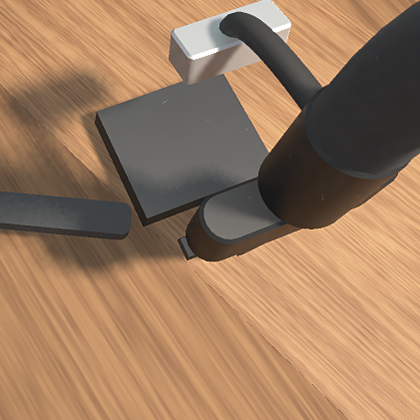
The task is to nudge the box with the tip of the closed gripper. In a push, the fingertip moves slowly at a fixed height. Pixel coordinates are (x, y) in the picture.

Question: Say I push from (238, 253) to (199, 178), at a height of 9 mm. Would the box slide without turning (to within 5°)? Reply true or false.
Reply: true
